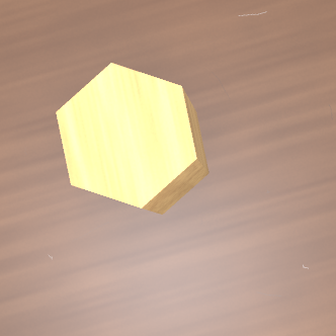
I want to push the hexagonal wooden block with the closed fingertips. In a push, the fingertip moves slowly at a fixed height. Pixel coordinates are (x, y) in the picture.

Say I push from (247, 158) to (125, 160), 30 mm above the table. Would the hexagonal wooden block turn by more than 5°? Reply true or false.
true
